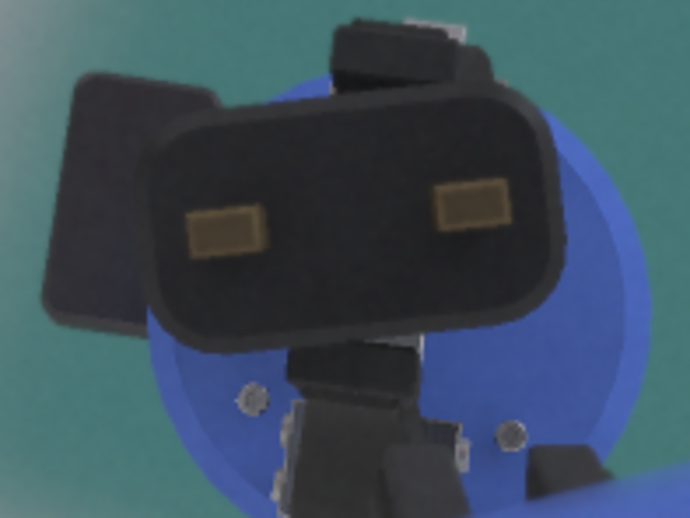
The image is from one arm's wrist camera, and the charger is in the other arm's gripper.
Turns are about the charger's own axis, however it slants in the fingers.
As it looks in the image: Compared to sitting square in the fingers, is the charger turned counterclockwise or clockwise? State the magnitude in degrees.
14° counterclockwise
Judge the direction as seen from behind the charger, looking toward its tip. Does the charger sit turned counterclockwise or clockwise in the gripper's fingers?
clockwise
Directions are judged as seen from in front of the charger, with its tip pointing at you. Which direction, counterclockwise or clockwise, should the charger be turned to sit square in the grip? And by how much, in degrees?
14° clockwise
